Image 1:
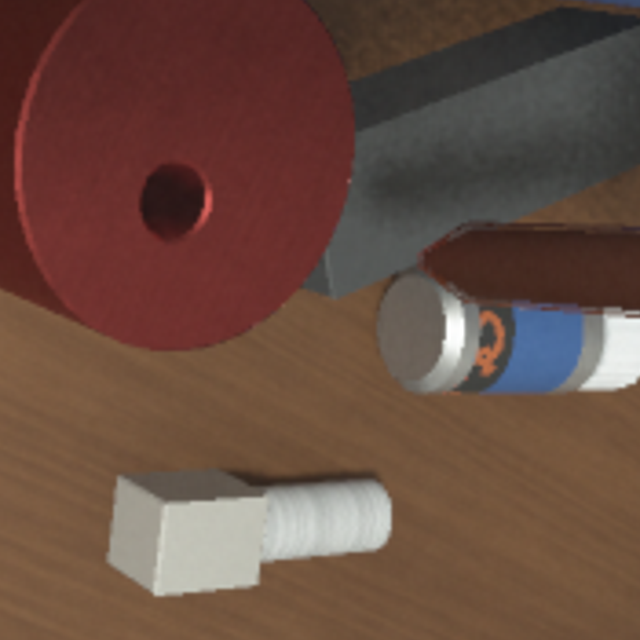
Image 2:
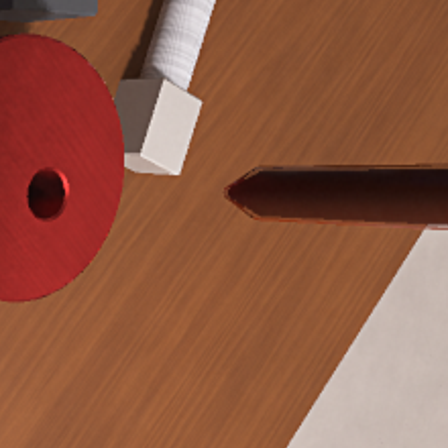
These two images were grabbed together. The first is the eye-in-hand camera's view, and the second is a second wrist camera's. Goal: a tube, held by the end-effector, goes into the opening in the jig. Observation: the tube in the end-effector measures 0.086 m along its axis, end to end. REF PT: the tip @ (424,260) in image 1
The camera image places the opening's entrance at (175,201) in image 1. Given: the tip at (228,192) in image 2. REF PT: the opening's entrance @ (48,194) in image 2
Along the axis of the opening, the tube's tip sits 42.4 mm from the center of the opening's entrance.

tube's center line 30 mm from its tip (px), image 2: (384,195)
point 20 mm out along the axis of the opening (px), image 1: (272,230)
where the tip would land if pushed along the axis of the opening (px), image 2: (48,177)
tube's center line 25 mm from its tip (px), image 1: (604,270)
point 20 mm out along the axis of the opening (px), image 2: (124,202)
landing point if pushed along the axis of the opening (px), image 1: (196,193)
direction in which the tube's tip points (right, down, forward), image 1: [-0.43, -0.12, 0.89]

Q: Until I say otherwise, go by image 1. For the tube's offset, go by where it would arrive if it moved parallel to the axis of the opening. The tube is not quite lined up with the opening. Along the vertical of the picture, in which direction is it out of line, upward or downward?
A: Upward

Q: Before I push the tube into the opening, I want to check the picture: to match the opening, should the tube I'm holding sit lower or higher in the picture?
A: lower

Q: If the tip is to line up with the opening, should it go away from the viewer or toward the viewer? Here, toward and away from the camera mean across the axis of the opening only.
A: toward
